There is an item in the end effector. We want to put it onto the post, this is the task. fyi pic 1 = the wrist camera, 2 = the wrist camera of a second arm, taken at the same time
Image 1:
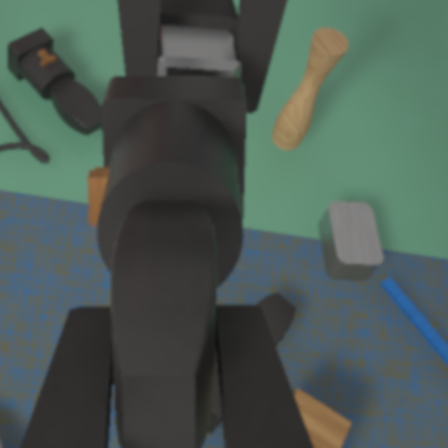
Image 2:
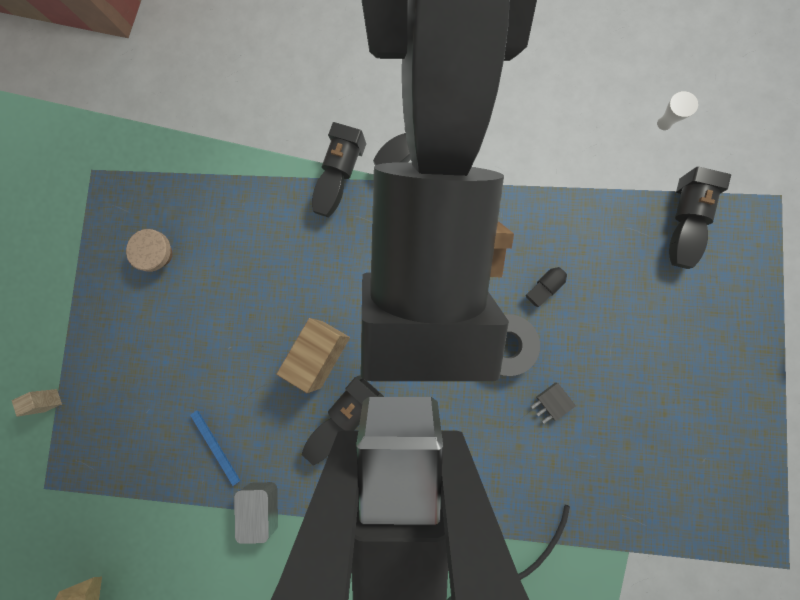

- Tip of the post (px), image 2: [400, 415]
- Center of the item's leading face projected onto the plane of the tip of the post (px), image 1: [173, 103]
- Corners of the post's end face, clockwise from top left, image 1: [165, 65], [235, 69], [227, 132], [160, 128]
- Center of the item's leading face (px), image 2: [423, 347]
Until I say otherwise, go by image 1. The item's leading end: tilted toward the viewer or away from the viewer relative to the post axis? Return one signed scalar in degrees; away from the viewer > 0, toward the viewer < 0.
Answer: 1.9
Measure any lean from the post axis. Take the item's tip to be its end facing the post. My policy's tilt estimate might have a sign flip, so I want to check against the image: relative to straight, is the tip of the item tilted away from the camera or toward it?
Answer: The tip is tilted away from the camera.
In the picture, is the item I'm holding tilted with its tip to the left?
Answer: No
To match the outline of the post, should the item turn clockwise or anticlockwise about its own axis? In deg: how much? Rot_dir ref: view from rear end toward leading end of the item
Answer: Clockwise, 4.8°
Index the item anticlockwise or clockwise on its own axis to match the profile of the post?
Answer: Clockwise
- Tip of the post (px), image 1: [197, 99]
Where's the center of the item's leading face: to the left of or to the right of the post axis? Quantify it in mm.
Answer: Left, 6 mm
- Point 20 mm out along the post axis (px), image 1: [201, 135]
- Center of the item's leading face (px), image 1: [175, 137]
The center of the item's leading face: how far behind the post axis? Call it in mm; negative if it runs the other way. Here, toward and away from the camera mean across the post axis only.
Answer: 0
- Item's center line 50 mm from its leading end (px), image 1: [168, 263]
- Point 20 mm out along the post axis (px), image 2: [400, 345]
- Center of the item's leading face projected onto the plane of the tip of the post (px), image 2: [422, 412]
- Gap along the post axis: 19 mm
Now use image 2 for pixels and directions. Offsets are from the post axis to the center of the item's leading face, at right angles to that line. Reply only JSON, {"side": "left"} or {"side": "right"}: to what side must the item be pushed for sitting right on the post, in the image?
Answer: {"side": "left"}
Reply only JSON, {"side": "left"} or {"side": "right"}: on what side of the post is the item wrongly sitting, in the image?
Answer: {"side": "right"}
